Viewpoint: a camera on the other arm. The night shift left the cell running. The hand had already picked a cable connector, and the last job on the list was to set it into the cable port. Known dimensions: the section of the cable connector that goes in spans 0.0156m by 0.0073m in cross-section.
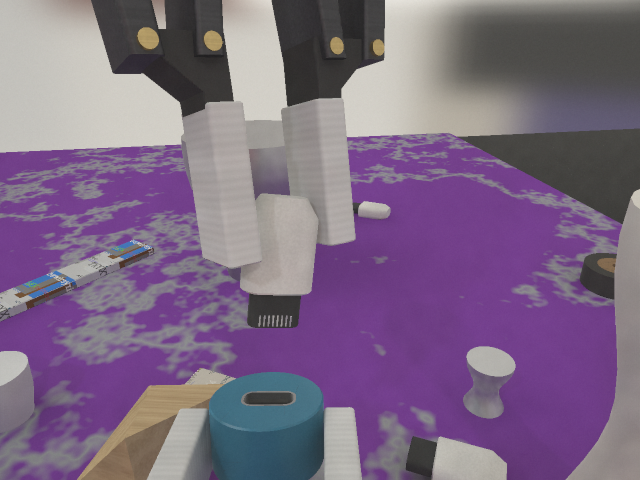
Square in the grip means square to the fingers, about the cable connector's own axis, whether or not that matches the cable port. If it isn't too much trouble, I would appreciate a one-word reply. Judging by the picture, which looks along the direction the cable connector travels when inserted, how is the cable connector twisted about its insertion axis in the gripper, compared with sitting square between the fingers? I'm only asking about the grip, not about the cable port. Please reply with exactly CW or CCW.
CW

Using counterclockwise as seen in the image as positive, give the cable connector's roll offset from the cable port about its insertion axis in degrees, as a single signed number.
15.5

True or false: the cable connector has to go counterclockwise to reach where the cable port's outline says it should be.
False.

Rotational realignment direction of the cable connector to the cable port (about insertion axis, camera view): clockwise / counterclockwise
clockwise

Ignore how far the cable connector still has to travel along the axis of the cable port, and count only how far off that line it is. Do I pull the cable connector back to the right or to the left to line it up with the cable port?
left

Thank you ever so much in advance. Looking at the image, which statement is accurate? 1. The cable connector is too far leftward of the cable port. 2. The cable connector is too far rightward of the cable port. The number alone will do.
2

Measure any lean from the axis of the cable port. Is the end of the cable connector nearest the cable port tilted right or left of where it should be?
left

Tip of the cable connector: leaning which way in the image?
Left

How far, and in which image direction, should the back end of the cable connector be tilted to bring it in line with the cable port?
6.5° to the left

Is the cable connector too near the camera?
Yes

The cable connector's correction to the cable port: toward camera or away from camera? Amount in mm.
Away from camera, 1.3 mm.

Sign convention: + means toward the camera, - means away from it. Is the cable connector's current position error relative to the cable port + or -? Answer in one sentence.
The error is +.
